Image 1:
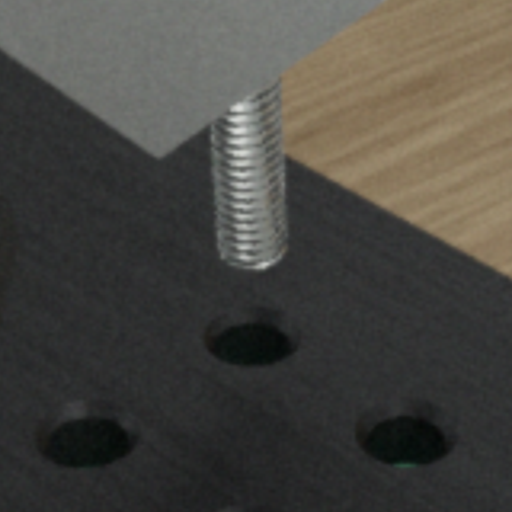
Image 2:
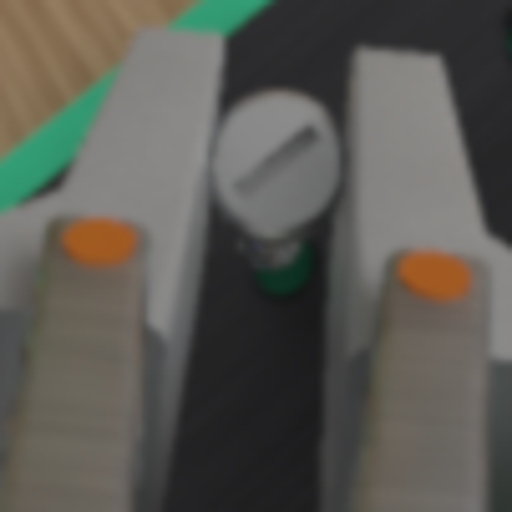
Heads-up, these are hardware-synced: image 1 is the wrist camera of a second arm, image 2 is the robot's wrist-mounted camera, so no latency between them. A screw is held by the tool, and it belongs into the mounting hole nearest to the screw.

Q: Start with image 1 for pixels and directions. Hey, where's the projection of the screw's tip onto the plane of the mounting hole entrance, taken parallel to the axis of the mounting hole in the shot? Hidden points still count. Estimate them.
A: (251, 337)
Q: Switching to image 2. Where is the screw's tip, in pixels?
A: (269, 240)
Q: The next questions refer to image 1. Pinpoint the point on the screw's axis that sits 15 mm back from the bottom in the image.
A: (245, 114)
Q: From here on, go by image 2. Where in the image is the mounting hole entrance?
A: (280, 258)
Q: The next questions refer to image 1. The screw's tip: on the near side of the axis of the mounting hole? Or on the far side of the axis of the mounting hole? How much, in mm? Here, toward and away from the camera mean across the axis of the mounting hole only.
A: 0 mm
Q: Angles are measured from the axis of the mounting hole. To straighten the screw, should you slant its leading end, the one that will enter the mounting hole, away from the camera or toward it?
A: toward
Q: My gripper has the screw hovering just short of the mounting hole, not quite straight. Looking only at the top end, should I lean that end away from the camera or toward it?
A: Away from the camera.
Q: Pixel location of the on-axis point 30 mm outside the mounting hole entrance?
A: (255, 36)
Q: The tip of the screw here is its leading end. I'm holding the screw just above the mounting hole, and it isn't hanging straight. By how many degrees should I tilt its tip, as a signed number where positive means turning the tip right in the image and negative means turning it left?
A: -2°
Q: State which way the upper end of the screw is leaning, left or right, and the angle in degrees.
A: Left, 2 degrees
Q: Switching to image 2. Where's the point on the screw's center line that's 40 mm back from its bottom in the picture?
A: (277, 162)
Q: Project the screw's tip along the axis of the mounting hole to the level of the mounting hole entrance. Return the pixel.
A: (281, 259)
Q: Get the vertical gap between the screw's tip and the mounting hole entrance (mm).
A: 9 mm
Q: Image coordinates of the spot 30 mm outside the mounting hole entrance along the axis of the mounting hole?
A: (235, 191)
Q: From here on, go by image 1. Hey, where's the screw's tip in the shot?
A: (252, 248)
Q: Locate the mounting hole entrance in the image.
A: (252, 336)
